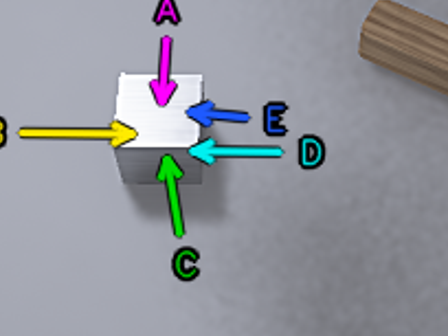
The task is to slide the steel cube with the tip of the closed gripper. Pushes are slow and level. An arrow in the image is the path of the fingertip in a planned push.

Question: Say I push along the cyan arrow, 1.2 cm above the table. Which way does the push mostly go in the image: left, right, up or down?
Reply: left

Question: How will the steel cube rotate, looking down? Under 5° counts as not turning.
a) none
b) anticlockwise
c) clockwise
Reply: c
